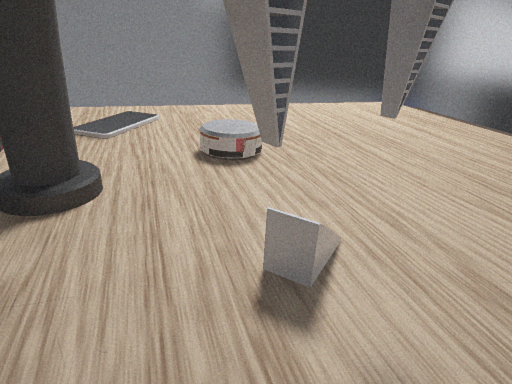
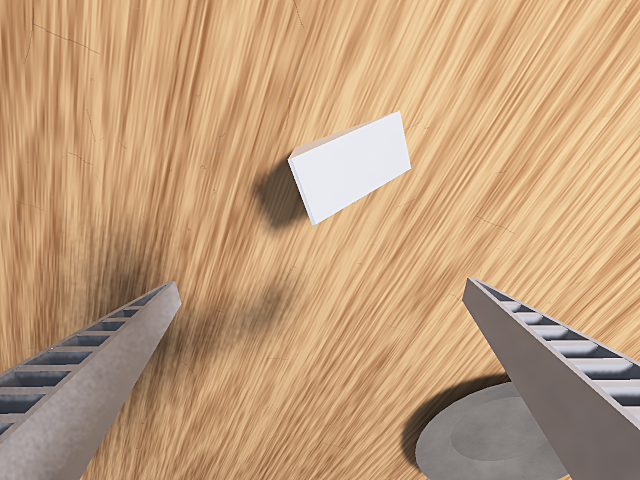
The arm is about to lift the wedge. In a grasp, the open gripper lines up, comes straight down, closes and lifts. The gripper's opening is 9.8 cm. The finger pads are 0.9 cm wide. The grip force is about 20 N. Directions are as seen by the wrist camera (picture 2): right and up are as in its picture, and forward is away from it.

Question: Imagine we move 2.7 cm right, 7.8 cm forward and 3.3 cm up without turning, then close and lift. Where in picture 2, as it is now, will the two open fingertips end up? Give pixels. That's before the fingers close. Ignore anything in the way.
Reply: (284, 216) and (443, 214)

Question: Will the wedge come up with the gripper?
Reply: No

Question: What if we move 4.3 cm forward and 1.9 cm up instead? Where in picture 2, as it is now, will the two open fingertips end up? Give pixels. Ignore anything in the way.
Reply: (221, 238) and (420, 235)

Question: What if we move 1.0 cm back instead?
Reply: (161, 299) and (481, 294)

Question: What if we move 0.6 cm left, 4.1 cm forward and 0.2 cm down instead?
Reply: (209, 281) and (410, 278)

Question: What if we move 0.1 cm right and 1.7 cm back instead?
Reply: (151, 303) and (496, 299)

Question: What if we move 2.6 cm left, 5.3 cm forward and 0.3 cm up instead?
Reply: (179, 268) and (364, 266)

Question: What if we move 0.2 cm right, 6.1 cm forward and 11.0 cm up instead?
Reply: (236, 76) and (411, 74)

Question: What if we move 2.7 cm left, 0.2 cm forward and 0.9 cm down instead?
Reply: (103, 317) and (382, 314)

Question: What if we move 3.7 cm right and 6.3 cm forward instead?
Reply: (299, 271) and (472, 269)
